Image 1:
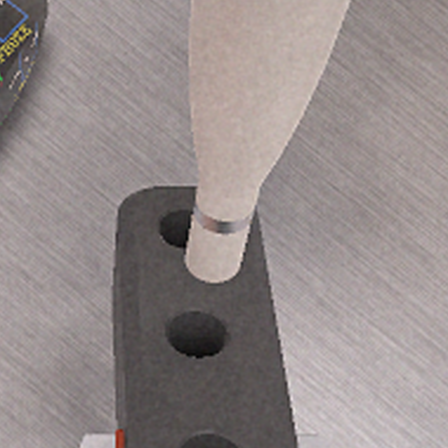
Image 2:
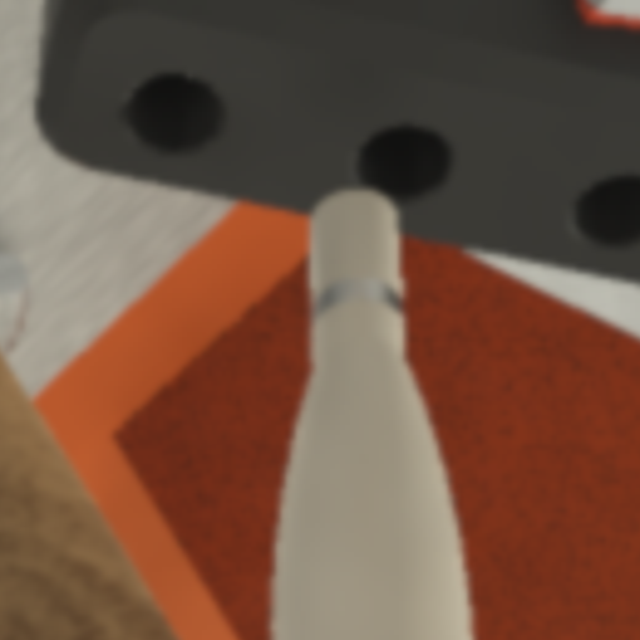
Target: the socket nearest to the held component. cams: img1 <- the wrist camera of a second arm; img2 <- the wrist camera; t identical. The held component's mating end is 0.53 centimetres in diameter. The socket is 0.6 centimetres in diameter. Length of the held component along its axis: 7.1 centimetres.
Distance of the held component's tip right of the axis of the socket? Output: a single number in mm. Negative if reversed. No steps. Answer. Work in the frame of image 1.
0.1
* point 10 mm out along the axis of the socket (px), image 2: (404, 292)
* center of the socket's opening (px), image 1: (197, 332)
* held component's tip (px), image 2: (352, 220)

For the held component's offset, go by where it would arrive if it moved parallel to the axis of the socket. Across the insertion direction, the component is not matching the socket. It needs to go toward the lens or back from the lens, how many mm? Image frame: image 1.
Toward the lens, 3.8 mm.
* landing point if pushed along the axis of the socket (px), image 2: (352, 142)
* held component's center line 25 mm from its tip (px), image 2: (367, 568)
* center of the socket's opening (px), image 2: (402, 165)
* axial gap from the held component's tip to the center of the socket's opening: 6.2 mm

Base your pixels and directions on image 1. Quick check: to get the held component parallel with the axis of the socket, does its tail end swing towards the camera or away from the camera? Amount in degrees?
away, 1.9°
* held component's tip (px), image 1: (212, 262)
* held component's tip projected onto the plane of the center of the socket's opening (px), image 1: (204, 304)
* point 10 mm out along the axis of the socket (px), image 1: (211, 262)
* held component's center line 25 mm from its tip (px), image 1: (261, 34)

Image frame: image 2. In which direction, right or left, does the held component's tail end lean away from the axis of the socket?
right

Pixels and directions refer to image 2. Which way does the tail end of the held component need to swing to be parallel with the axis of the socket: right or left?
left
